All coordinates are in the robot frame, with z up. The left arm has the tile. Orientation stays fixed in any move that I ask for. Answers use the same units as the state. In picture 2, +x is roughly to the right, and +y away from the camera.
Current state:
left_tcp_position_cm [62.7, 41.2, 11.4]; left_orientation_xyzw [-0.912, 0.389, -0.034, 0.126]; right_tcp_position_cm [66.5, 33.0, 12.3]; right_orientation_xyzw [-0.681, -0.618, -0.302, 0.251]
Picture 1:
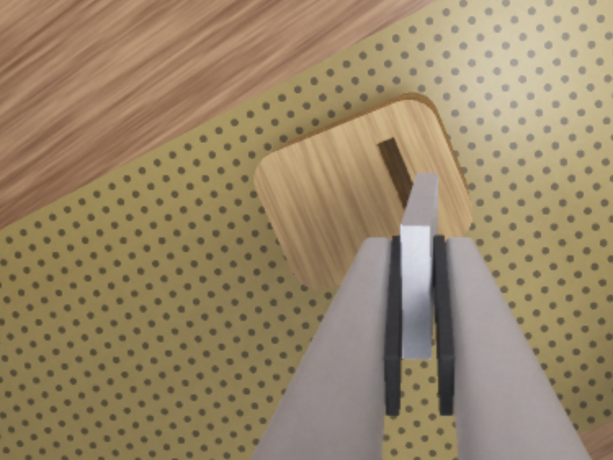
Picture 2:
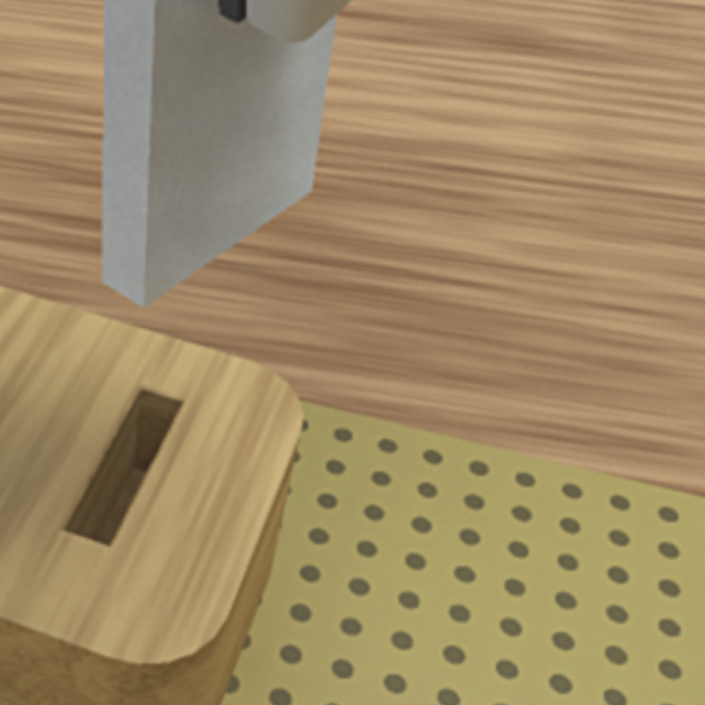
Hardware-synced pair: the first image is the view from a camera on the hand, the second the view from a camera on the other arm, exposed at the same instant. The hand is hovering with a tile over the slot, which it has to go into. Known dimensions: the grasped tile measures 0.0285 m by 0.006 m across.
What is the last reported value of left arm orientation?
[-0.912, 0.389, -0.034, 0.126]
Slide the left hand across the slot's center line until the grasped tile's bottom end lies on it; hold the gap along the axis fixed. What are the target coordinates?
[62.0, 42.1, 11.4]
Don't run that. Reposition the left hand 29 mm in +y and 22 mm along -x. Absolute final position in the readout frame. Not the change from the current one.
[60.5, 44.1, 11.4]
